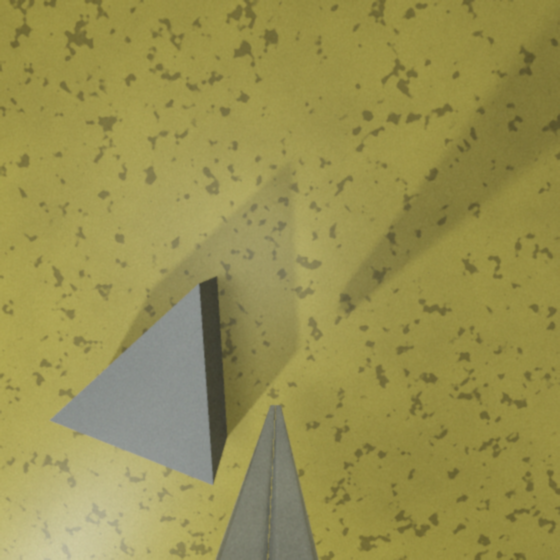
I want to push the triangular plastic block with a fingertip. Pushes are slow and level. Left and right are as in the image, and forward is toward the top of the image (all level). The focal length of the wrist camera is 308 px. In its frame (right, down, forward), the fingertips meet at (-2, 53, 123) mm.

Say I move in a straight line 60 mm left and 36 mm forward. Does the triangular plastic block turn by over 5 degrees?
Yes.
